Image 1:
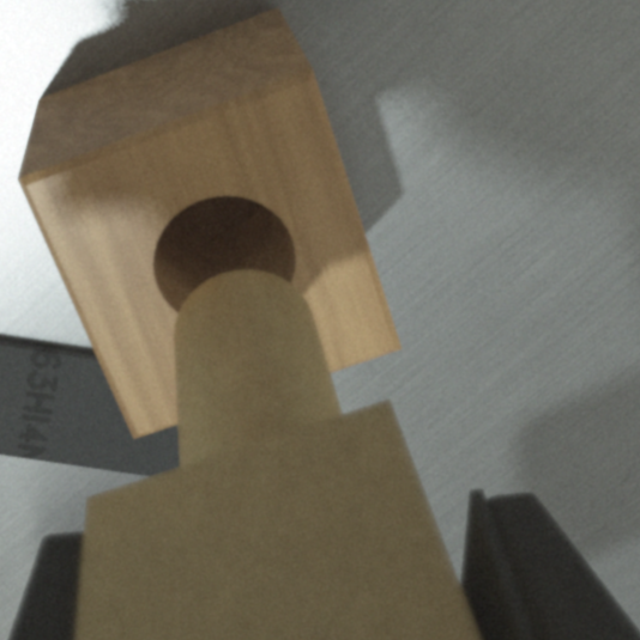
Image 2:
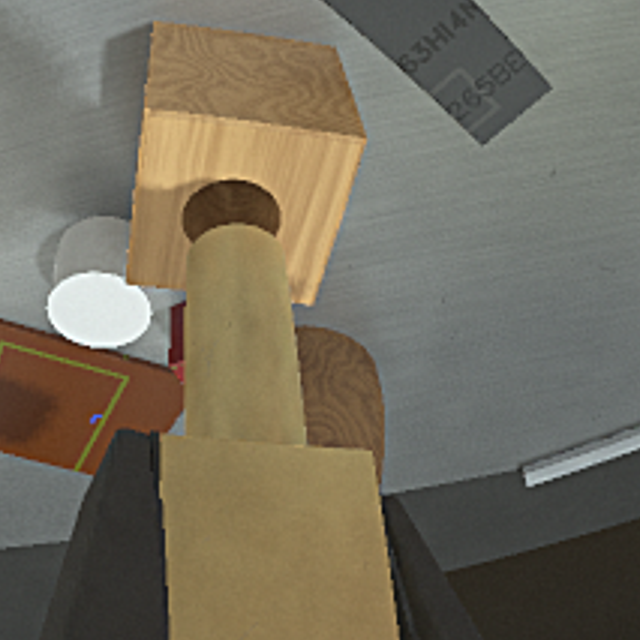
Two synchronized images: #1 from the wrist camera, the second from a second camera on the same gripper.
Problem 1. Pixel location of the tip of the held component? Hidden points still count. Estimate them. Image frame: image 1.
(243, 329)
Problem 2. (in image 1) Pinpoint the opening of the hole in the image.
(224, 263)
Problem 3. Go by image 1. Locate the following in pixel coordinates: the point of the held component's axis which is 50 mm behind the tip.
(277, 531)
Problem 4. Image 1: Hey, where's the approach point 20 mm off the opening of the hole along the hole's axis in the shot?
(234, 318)
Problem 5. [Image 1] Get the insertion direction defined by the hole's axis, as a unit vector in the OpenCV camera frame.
[-0.02, -0.45, 0.89]
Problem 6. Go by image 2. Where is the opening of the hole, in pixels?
(231, 220)
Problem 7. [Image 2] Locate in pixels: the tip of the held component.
(235, 257)
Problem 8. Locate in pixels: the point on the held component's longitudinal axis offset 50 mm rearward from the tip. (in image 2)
(246, 464)
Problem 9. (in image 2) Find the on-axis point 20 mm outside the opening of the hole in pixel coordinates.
(234, 280)
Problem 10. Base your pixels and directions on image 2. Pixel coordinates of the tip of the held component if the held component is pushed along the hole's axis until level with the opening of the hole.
(232, 207)
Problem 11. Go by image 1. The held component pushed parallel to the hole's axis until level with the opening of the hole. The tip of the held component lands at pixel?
(234, 282)
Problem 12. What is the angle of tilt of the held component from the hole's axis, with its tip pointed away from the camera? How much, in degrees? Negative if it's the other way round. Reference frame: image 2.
-1
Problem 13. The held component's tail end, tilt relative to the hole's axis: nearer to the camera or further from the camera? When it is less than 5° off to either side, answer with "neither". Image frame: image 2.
neither
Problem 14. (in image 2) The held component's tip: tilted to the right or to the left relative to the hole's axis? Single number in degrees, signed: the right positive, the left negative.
0
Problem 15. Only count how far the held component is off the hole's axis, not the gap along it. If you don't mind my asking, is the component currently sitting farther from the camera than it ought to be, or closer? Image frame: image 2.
closer
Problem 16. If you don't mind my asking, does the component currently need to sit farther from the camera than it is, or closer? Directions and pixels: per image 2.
farther
